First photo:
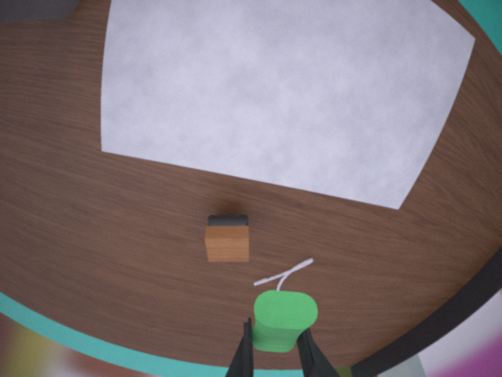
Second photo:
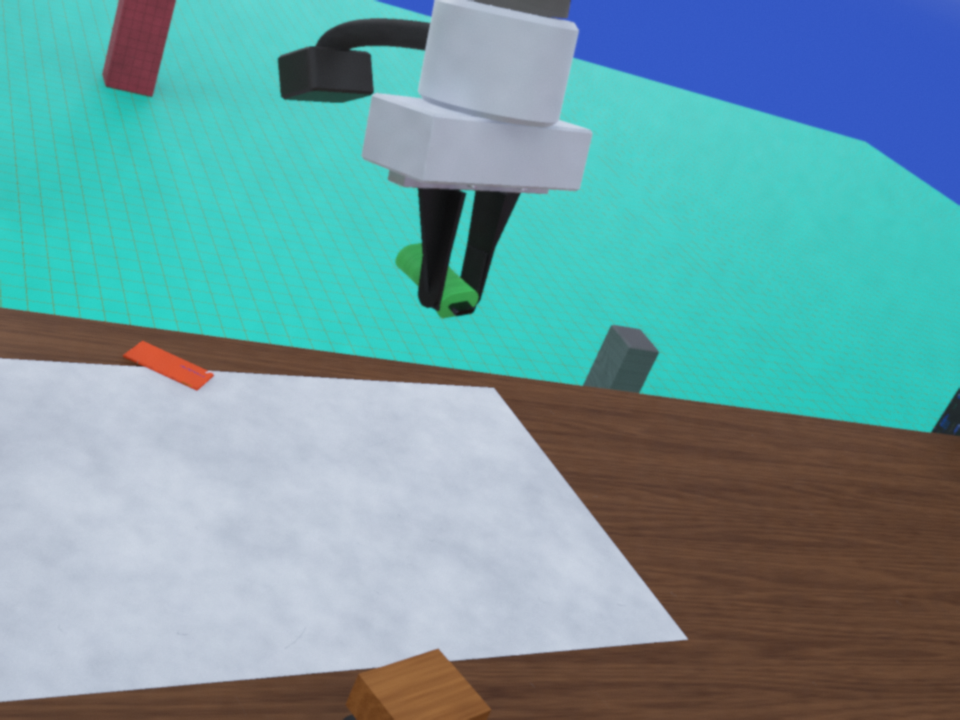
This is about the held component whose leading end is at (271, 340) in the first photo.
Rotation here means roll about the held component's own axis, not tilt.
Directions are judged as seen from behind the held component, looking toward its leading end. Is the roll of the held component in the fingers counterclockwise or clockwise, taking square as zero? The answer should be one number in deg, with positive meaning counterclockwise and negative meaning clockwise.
-9
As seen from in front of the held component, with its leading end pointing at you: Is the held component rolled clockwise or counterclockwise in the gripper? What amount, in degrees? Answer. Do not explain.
9 degrees counterclockwise
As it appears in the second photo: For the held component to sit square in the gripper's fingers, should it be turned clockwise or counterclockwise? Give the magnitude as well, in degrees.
9 degrees clockwise
